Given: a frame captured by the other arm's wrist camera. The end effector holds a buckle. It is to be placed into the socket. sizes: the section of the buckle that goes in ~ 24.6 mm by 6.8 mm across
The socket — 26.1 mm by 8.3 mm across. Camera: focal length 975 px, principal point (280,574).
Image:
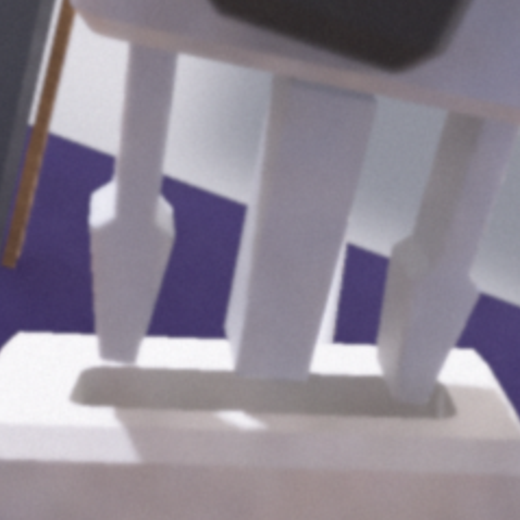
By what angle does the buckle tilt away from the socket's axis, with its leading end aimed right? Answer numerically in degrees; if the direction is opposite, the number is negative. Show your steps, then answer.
Leading end at (263,360)
10 mm back along its center line: (295,213)
If it were straight, that would be at (269,205)
The difference has a component of 26.8 px right
At about 16.1 px/mm, that's 26.8 / 16.1 = 1.7 mm
Its tail end leans asin(1.7 / 10) = 10° that way, so its leading end points left
Answer: -10

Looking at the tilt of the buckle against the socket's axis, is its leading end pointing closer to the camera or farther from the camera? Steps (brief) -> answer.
If it were straight, the buckle would be seen about 71° from end-on
It's seen about 65° from end-on
Its tail end leans 71 - 65 = 6° closer to the camera, so its leading end points farther from the camera
Answer: farther

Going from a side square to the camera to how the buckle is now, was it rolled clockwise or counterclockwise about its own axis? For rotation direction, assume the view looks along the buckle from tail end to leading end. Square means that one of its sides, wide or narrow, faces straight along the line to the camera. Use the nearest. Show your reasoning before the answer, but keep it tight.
Across its leading end, its midline runs from (98,336) to (416,381)
Square to the camera, that would run from (102,322) to (420,397)
So it's rolled about 12° counterclockwise
Answer: counterclockwise

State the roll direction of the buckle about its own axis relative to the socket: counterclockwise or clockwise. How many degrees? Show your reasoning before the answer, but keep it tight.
Across its leading end, its midline runs from (98,336) to (416,381)
Matched to the socket, that would run from (100,327) to (419,390)
So it's rolled about 7° counterclockwise
Answer: 7° counterclockwise

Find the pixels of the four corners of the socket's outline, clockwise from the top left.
(83,364), (441,377), (461,420), (63,406)

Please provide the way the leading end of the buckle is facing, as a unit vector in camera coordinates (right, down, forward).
[-0.21, 0.77, 0.60]

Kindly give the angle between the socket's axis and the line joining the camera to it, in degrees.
69

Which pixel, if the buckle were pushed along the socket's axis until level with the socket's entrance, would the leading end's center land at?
(262,391)

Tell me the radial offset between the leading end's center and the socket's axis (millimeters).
0.1
